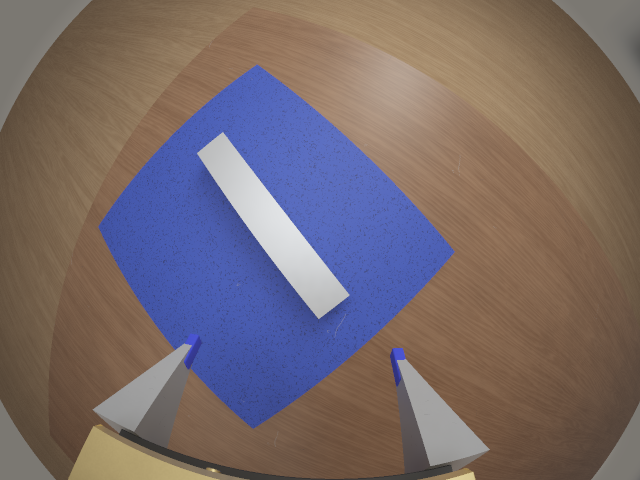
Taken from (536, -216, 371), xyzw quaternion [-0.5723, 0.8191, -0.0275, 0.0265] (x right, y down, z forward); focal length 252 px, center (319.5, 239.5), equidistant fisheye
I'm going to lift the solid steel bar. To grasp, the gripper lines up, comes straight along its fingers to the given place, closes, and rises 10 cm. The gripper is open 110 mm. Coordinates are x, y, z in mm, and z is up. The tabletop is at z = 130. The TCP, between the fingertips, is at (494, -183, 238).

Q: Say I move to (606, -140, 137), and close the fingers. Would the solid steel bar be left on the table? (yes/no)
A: yes

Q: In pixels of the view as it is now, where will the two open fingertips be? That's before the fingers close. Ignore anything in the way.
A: (179, 217) and (279, 219)

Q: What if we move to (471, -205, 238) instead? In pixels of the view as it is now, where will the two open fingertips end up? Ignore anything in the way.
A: (247, 365) and (434, 368)

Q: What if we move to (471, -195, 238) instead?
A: (232, 369) and (419, 375)
